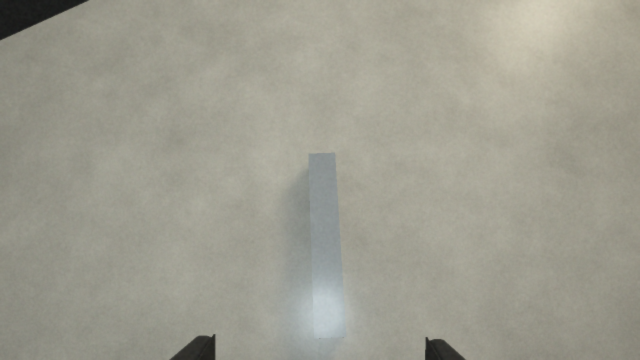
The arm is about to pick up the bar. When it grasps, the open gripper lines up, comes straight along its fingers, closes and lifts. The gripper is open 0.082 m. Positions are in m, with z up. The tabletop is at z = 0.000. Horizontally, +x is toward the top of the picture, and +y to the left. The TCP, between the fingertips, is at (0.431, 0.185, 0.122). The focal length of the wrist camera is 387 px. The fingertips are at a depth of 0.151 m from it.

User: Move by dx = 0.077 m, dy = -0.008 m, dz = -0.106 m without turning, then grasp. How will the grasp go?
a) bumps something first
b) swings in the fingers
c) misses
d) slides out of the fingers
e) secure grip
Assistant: e

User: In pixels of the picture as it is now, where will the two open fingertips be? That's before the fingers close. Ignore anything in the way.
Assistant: (274, 228) and (387, 230)
